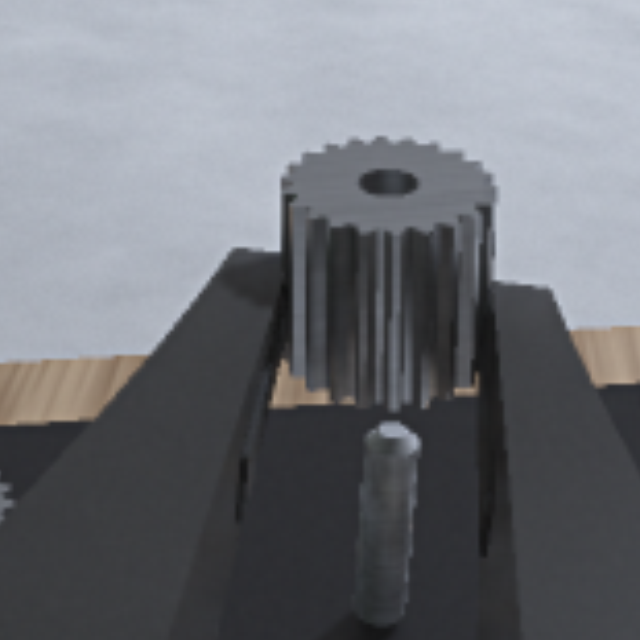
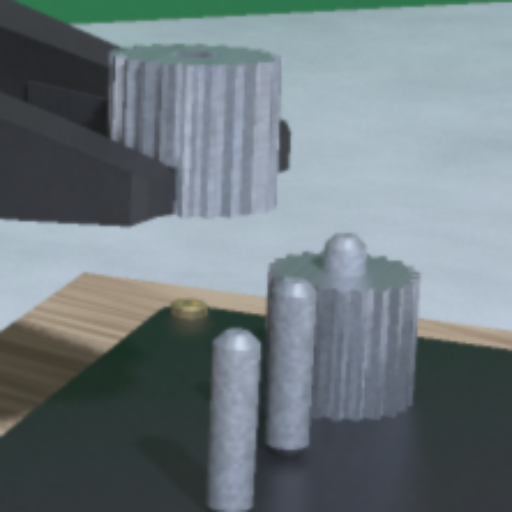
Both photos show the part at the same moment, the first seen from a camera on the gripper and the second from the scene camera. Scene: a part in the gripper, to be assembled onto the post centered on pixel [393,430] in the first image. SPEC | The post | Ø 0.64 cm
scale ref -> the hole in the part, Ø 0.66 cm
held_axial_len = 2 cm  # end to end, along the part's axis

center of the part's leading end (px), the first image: (385, 349)
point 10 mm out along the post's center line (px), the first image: (399, 354)
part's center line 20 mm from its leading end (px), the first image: (388, 185)
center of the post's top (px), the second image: (237, 332)
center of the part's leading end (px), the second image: (190, 202)
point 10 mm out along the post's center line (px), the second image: (241, 261)
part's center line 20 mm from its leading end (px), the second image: (195, 57)
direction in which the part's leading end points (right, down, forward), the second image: [-0.01, 0.99, 0.17]
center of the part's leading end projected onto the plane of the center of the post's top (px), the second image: (185, 315)
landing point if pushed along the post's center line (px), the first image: (375, 476)
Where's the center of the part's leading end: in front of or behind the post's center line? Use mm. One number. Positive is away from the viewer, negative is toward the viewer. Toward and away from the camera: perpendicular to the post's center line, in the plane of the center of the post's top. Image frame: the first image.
-9.7
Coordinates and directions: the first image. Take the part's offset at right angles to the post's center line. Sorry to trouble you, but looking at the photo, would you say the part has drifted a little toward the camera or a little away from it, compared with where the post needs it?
toward
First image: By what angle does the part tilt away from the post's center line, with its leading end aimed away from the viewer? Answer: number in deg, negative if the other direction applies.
+3
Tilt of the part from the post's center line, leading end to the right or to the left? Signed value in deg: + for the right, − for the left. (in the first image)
+3
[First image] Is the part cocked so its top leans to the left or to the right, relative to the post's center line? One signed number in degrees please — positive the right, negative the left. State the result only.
-3
